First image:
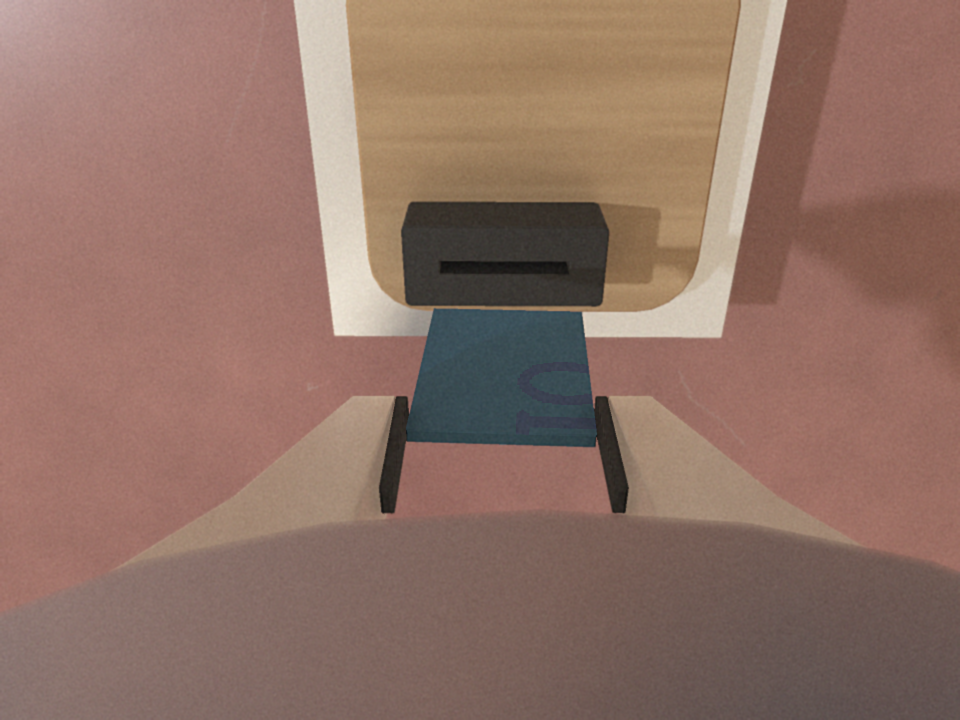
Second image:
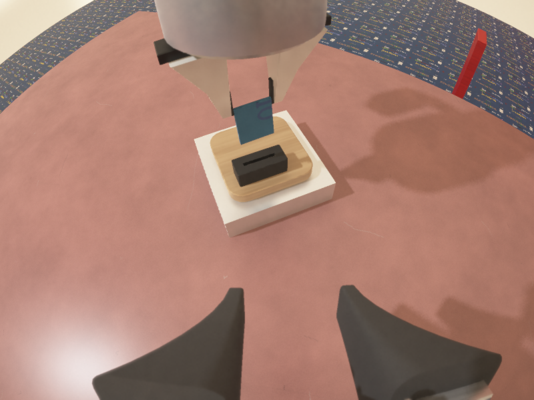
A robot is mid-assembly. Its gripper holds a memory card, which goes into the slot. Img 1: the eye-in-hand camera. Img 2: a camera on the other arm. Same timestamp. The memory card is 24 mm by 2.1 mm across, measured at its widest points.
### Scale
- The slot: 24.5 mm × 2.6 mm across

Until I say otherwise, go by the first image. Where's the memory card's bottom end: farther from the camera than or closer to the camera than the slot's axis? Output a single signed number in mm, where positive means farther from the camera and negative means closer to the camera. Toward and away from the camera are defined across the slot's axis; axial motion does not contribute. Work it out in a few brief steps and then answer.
The first image: leading end at x=507, y=314, slot at x=504, y=268
The second image: leading end at x=257, y=138, slot at x=259, y=159
Let g be the gap along the axis, d the offset away from the first image's camera, and s the offset to the right in the first image
s ≈ 0.1 mm
In the first image it looks 7.6 mm out along the axis: 0.4 g + 0.92 d = 7.6
In the second image it looks 14.4 mm out along the axis: 0.65 g - 0.71 d + 0.27 s = 14.4
Solving: g = 21.1 mm, d = -0.9 mm
Final answer: -0.9
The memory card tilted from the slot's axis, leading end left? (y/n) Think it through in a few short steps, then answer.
Leading end at x=507, y=314
30 mm back along its center line: x=501, y=429
If it were straight, that would be at x=512, y=423
The difference has a component of 11.6 px left
At about 7.82 px/mm, that's 11.6 / 7.82 = 1.5 mm
Its rear end leans asin(1.5 / 30) = 3° that way, so its leading end points right
Final answer: No
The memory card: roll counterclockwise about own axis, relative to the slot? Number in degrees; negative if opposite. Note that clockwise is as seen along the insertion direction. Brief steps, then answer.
Across its leading end, its midline runs from x=434, y=313 to x=581, y=316
Matched to the slot, that would run from x=434, y=312 to x=581, y=316
So it's rolled about 0°
Final answer: 0
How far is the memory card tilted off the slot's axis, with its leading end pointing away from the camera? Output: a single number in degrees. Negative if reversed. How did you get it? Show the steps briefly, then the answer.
If it were straight, the memory card would be seen about 27° from end-on
It's seen about 29° from end-on
Its rear end leans 29 - 27 = 2° farther from the camera, so its leading end points closer to the camera
Final answer: -2
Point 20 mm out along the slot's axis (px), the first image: x=506, y=317
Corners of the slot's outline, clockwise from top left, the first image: x=439, y=261, x=570, y=262, x=569, y=274, x=439, y=274
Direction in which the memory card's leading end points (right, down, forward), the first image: [0.05, -0.55, 0.83]
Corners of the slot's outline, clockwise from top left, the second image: x=242, y=163, x=274, y=152, x=275, y=155, x=244, y=165
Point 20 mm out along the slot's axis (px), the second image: x=257, y=140
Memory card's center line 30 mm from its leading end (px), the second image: x=252, y=105
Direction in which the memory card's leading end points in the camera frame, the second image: [0.07, 0.49, 0.87]
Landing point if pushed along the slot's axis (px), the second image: x=259, y=158
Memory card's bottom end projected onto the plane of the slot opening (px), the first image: x=505, y=263
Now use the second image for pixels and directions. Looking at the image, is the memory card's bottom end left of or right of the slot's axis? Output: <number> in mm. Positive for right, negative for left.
-0.2
